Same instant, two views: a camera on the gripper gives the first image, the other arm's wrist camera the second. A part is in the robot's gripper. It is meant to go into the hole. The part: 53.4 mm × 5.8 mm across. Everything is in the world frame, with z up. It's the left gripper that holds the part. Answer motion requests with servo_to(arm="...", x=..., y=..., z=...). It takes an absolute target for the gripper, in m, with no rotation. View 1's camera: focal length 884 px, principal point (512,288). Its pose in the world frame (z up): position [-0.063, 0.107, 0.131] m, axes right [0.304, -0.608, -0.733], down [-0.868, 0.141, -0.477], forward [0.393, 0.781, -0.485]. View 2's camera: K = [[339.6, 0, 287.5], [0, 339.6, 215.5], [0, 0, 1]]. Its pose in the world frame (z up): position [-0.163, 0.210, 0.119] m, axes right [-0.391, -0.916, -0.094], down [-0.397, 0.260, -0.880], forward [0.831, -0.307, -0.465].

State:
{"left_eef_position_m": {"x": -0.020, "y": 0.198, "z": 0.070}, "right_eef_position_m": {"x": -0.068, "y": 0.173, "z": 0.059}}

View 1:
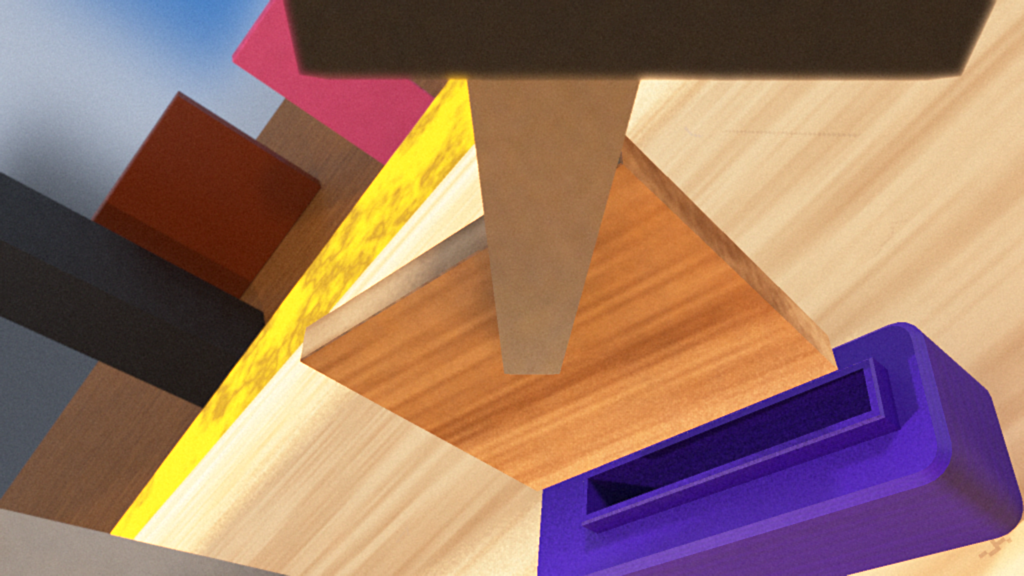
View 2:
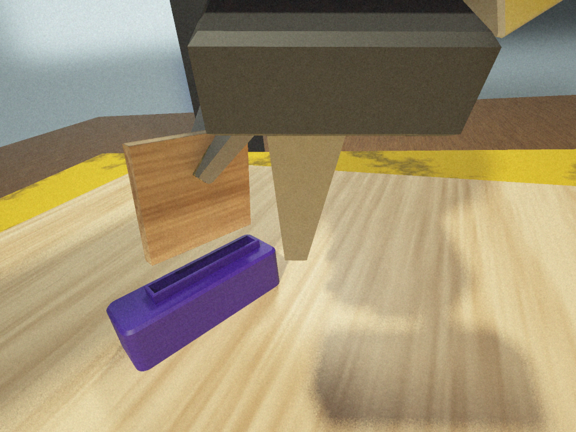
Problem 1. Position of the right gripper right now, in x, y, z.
{"x": -0.068, "y": 0.173, "z": 0.059}

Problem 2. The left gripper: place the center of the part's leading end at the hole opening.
servo_to(arm="left", x=-0.020, y=0.199, z=0.059)
